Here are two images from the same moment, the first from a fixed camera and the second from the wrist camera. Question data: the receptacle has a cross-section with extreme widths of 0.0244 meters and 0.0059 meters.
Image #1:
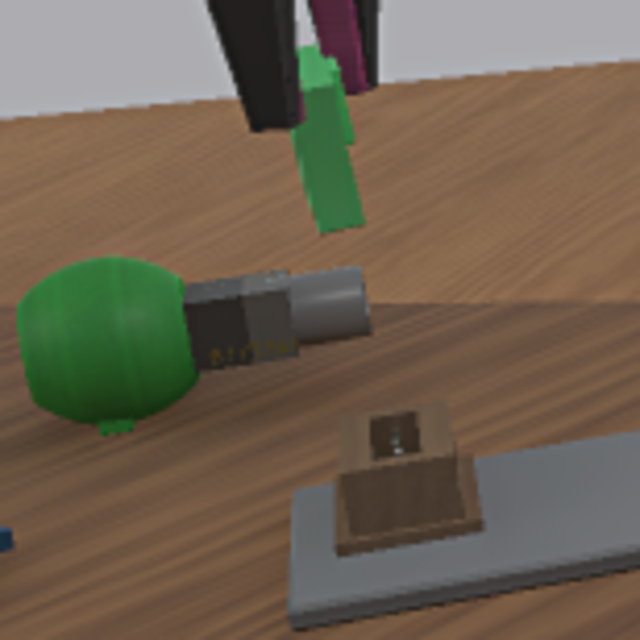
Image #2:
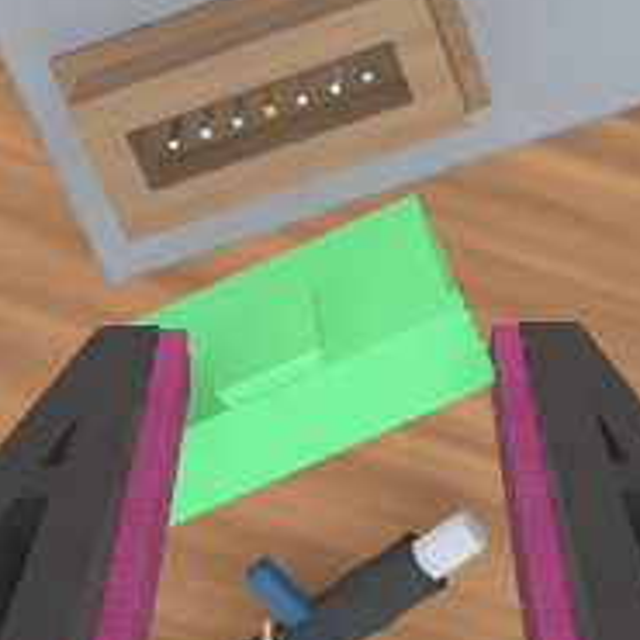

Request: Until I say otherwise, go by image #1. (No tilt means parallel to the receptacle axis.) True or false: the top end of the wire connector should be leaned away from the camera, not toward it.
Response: True
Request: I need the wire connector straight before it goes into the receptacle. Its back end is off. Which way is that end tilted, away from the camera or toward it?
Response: Toward the camera.
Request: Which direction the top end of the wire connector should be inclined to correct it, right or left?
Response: It should be inclined to the right.
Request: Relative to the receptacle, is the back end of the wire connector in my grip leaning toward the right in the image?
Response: No
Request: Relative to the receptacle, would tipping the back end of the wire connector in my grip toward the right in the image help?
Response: Yes
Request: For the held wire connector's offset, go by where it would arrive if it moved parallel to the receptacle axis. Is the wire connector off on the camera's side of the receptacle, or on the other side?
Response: the camera's side
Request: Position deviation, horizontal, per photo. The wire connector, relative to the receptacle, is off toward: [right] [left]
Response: Left
